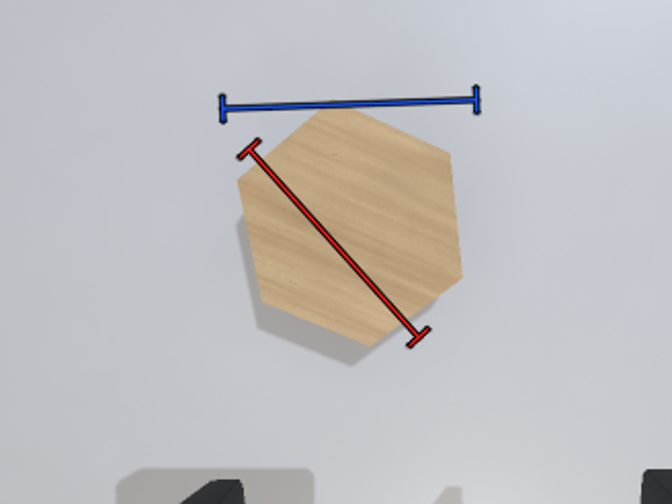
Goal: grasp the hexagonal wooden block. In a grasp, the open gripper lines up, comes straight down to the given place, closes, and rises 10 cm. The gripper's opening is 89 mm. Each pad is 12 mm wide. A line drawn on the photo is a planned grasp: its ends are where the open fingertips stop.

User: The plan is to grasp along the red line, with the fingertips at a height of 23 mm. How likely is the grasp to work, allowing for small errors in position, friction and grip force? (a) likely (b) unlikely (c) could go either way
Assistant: a
